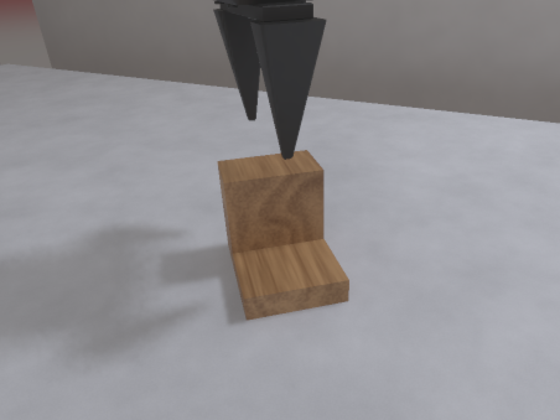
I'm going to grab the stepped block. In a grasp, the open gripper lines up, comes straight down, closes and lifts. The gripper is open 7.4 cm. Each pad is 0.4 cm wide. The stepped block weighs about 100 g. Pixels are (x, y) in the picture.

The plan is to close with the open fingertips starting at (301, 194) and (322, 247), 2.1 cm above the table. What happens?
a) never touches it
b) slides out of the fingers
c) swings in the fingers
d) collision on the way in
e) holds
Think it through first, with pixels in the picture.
Way in: clear.
The fingers overlap it by 4.0 cm from their tips.
Width at the pads: 3.6 cm
Once gripped, the pads press on it head-on.
Weight: about 100 g
Center of mass: (275, 225), 3.1 cm horizontally from the middle of where it's gripped
The pads can hold that.
Answer: e
